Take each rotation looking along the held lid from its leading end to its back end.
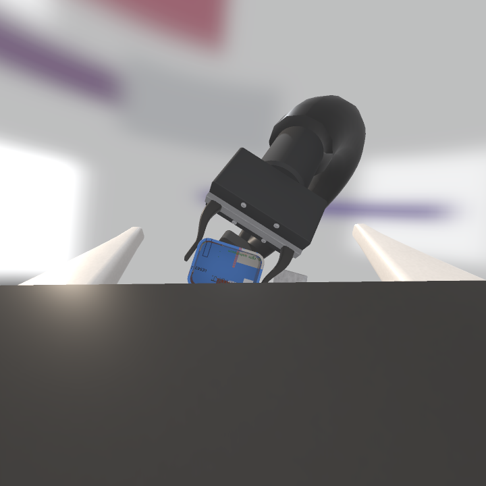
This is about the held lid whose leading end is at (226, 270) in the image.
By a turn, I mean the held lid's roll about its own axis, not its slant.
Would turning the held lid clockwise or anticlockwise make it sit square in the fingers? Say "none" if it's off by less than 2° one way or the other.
clockwise
